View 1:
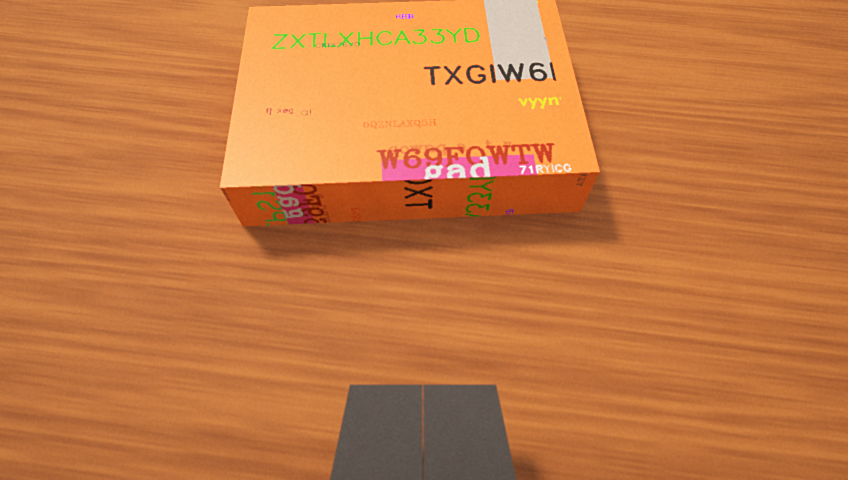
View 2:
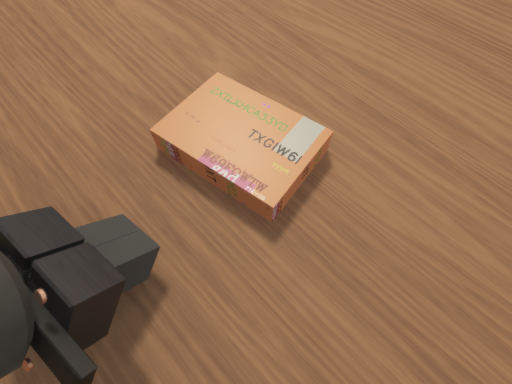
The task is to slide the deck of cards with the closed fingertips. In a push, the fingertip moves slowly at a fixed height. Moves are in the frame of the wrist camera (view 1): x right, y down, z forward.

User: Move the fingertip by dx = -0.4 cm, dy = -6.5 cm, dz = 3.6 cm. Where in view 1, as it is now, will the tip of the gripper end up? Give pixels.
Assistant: (407, 138)

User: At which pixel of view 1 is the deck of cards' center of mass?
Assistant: (407, 104)

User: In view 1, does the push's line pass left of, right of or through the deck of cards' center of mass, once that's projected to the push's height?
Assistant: Through it

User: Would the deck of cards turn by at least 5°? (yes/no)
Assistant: no

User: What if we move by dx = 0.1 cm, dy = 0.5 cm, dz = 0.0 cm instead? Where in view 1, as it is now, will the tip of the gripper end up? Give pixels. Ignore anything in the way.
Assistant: (428, 451)

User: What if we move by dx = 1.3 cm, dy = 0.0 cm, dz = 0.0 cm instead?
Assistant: (486, 426)
